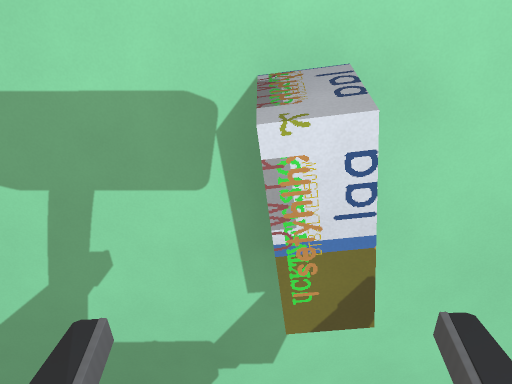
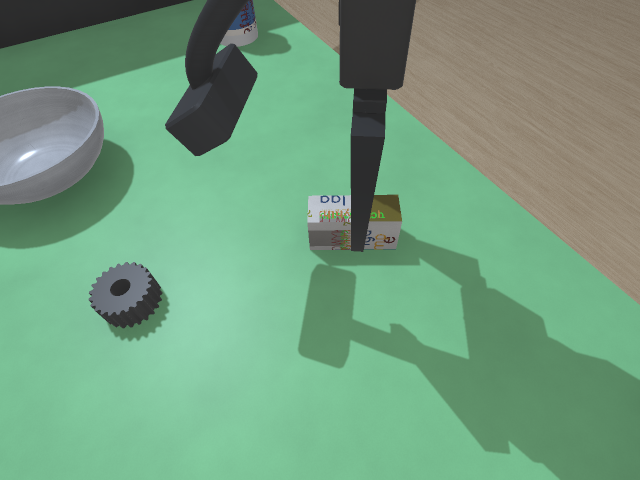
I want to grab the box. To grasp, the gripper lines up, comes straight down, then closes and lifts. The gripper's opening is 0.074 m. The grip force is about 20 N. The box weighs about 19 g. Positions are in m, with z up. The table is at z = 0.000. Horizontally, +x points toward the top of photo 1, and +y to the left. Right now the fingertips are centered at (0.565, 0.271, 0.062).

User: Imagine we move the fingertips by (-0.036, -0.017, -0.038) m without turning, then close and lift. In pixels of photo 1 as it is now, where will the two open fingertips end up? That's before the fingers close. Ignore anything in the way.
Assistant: (209, 310) and (421, 306)

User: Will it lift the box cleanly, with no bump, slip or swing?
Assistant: No

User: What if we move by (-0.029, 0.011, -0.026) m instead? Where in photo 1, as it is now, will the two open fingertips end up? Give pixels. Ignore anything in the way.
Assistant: (118, 324) and (351, 320)
